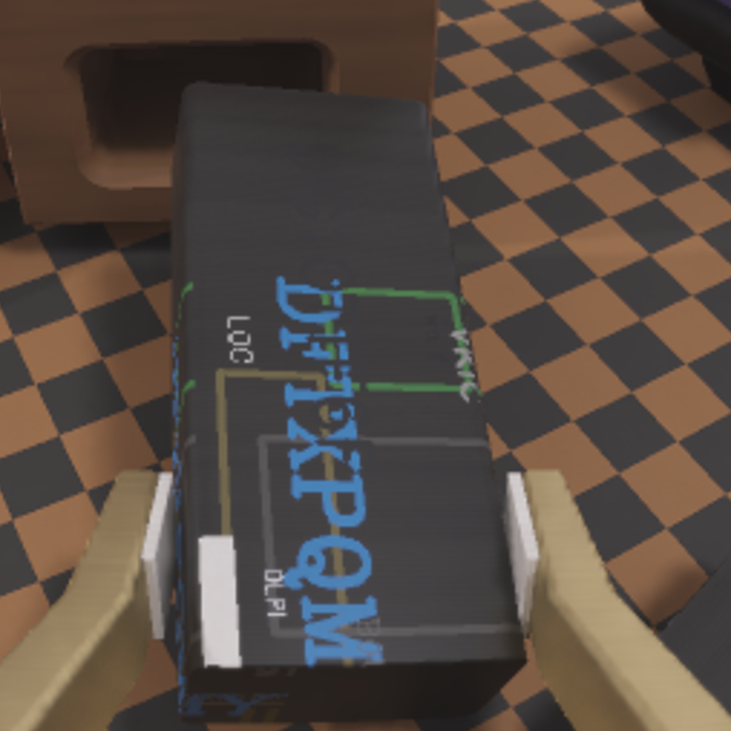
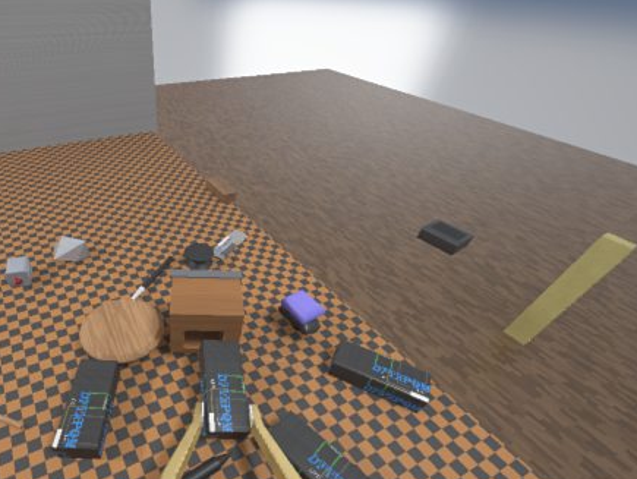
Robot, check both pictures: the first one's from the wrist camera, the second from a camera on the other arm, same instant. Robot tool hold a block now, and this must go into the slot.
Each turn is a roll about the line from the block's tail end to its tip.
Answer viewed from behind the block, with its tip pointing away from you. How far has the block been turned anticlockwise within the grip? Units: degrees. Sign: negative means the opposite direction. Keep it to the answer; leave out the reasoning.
-11.5
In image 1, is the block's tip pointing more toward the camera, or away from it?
away
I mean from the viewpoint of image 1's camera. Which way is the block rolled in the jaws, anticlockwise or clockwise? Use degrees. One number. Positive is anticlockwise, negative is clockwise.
-11.5
